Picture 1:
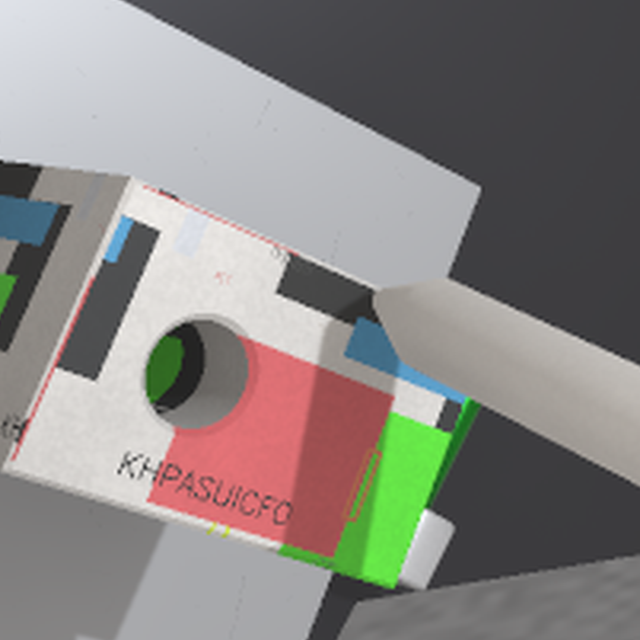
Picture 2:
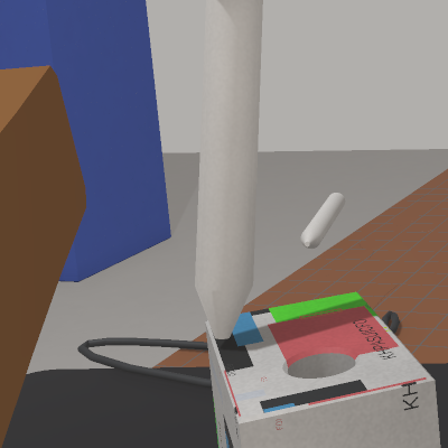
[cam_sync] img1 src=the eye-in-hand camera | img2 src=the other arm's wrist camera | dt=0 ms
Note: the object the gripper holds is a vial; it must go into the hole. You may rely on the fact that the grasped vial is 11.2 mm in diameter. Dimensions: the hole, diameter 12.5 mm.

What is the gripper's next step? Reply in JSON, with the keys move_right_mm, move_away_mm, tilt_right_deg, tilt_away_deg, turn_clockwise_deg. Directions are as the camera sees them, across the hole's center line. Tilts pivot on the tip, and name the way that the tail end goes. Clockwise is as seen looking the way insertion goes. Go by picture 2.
{"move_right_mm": 17.8, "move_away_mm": -14.9, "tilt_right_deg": -8, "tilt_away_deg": -9, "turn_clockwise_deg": 0}
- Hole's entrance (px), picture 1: (201, 375)
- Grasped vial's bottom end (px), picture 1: (381, 299)
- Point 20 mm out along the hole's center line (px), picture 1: (293, 399)
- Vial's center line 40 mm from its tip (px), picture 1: (601, 406)
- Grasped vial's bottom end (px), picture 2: (222, 337)
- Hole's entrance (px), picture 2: (321, 362)
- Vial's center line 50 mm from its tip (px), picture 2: (231, 81)
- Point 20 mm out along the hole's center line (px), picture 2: (311, 255)
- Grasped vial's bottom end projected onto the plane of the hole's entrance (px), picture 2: (223, 347)
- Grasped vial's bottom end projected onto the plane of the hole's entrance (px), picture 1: (372, 297)
